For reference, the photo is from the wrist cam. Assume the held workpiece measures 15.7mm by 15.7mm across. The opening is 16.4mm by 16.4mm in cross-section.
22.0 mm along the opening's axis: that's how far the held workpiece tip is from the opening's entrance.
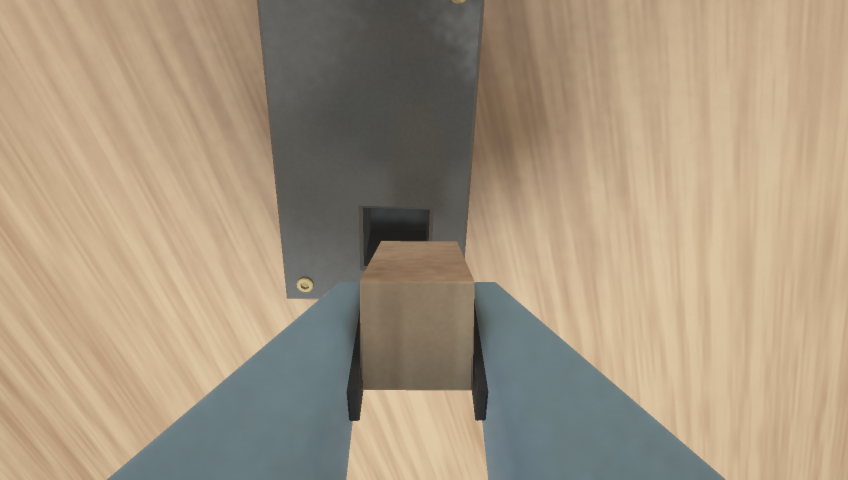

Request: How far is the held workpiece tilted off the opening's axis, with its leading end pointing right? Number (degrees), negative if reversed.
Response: 1
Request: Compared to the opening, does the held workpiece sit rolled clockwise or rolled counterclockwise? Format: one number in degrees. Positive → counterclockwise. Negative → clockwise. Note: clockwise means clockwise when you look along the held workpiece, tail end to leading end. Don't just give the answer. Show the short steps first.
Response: Across its leading end, its midline runs from (381, 277) to (456, 278)
Matched to the opening, that would run from (381, 277) to (456, 279)
So it's rolled about 1° counterclockwise
So: 1
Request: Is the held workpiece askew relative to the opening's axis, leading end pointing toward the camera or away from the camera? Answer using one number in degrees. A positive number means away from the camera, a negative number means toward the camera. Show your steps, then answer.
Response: If it were straight, the held workpiece would be seen about 32° from end-on
It's seen about 12° from end-on
Its tail end leans 32 - 12 = 20° toward the camera, so its leading end points away from the camera
So: 20
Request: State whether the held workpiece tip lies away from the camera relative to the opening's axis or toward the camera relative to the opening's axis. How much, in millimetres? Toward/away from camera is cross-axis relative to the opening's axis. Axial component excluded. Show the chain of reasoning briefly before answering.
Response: Leading end at (419, 278), opening at (395, 240)
Gap along the axis ≈ 22.0 mm
Pushed straight in, it lands at (418, 231)
Its miss has a component of 9.6 px toward the camera
Scale that way ≈ 3.6 px/mm
Offset = 9.6 / 3.6 = 2.7 mm
So: 2.7 mm toward
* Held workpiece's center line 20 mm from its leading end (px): (418, 303)
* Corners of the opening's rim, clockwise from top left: (362, 209), (430, 210), (427, 269), (363, 267)
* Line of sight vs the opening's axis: 27 degrees
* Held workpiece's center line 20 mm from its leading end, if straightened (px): (419, 338)
